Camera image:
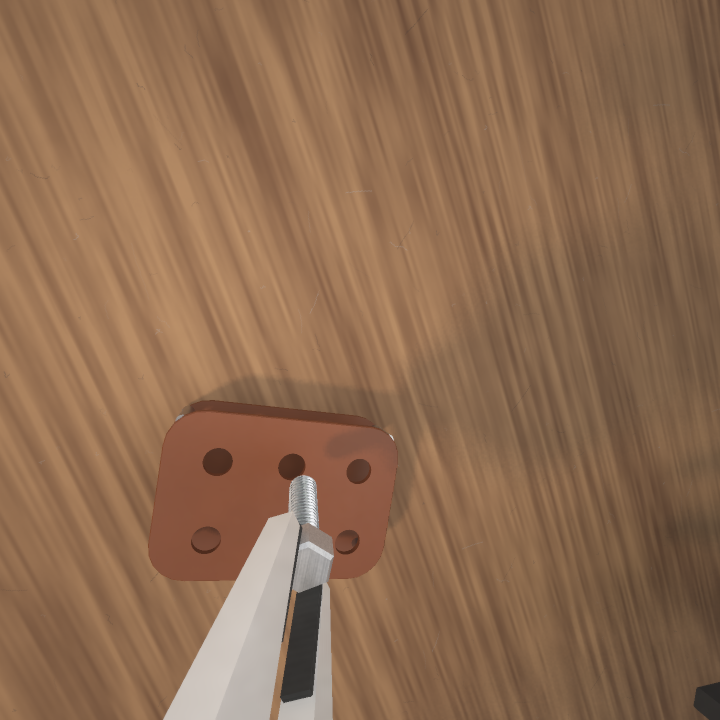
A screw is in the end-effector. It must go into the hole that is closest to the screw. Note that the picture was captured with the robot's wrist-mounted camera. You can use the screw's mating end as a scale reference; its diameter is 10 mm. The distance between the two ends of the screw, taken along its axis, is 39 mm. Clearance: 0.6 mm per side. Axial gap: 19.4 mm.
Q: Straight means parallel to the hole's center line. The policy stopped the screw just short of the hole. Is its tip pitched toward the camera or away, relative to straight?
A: Its tip is pitched toward the camera.
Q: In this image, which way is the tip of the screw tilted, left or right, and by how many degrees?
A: Right, 11.7 degrees
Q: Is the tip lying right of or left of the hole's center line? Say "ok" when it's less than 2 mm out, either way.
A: ok
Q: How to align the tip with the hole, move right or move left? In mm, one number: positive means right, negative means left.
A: -1.3
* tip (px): (303, 486)
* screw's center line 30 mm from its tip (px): (303, 545)
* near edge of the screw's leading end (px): (298, 475)
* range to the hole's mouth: 17.6 cm
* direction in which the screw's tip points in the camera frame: [-0.14, -0.30, 0.94]
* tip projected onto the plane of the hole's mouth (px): (296, 468)
